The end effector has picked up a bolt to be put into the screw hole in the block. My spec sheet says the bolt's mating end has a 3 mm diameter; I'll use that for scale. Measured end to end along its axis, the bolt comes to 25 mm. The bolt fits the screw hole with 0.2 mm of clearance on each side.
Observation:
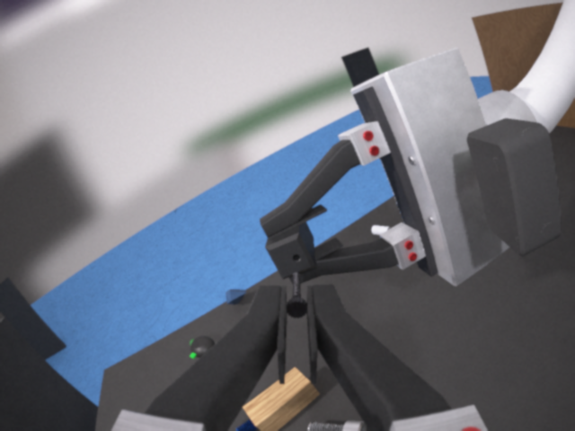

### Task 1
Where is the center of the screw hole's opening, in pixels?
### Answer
(296, 258)

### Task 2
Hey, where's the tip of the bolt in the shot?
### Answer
(296, 275)

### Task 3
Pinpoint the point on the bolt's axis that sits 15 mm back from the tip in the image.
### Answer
(296, 294)

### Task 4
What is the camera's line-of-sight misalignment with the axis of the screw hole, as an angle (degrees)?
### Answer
26

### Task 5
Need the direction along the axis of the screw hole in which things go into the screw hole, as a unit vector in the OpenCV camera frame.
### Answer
[0.05, -0.31, 0.95]

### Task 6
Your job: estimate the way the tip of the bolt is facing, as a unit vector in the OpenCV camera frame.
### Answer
[0.02, -0.29, 0.96]

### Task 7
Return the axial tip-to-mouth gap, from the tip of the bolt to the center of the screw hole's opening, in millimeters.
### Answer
22.3

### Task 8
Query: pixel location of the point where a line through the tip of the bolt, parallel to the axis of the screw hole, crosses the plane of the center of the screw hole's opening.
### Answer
(297, 252)

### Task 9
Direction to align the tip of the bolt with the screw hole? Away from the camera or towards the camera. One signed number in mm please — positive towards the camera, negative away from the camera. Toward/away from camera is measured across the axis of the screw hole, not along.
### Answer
-3.1

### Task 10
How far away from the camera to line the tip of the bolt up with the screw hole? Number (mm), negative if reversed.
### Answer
+3.1

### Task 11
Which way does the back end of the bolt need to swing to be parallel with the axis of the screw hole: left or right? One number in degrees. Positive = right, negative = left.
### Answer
-2

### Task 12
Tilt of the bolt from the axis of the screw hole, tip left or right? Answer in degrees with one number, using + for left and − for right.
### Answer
+2
